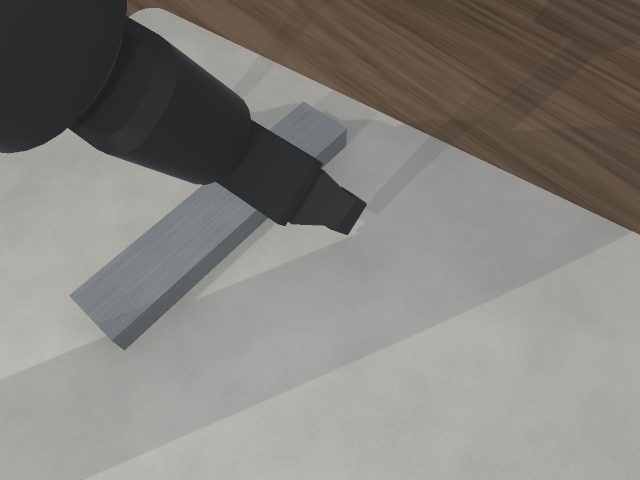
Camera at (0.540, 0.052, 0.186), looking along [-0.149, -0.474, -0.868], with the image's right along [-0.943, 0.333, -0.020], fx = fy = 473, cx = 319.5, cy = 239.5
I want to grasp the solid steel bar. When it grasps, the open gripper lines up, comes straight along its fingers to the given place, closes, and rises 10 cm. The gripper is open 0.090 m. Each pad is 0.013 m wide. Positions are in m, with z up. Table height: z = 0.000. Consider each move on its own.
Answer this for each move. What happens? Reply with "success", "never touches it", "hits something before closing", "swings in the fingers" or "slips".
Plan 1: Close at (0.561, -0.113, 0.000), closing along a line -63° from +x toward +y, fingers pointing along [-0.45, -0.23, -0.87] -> hits something before closing
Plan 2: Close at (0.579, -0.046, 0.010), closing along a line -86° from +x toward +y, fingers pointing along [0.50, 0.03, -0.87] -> slips
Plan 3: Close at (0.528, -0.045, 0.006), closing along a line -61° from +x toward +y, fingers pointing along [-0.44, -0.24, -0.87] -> hits something before closing
